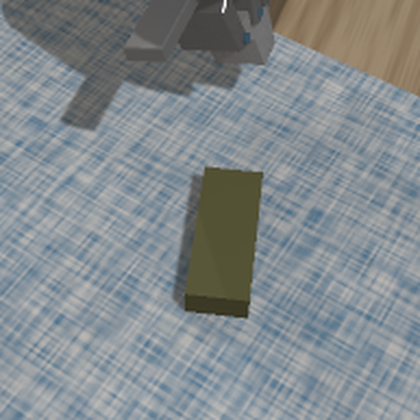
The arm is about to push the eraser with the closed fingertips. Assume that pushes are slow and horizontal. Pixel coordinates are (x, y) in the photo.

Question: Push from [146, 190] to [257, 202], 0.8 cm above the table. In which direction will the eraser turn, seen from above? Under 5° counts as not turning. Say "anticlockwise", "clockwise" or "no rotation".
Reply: clockwise
